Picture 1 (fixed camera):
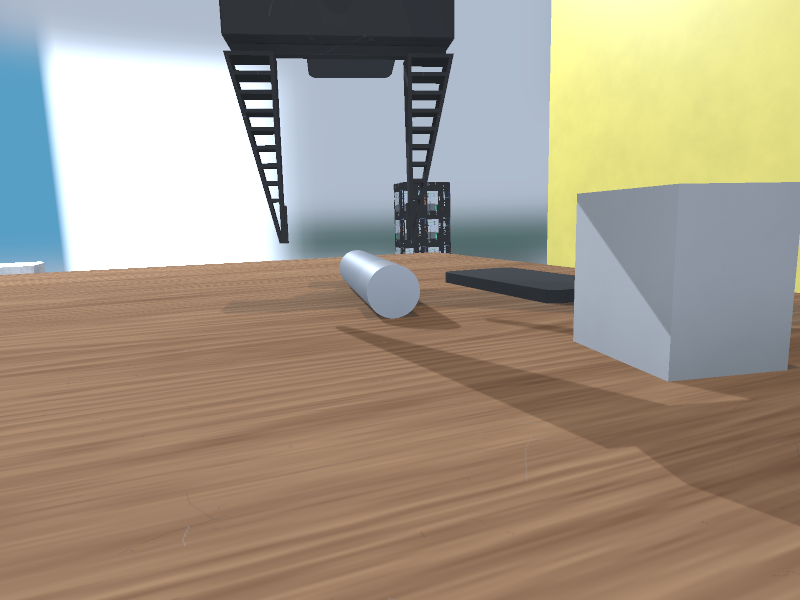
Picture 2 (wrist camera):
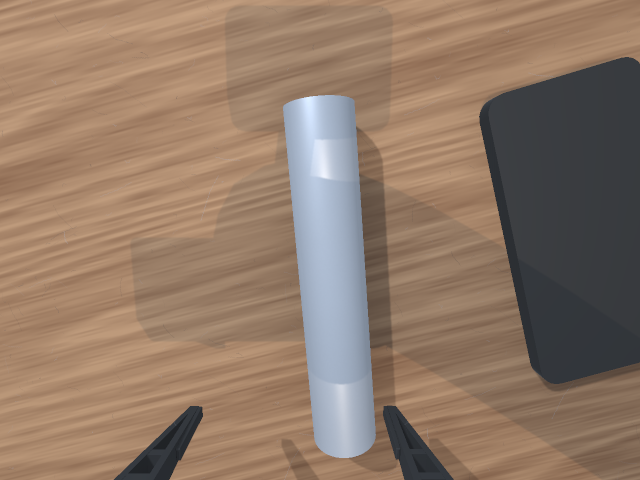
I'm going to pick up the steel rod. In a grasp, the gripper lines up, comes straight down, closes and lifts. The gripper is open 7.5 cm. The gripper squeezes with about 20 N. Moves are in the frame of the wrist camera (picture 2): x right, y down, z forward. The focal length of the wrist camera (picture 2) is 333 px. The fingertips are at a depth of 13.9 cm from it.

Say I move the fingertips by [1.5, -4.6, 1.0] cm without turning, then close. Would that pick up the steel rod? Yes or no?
No

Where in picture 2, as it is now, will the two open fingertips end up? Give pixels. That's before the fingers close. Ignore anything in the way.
[245, 296] and [413, 296]

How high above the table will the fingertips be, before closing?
2.8 cm
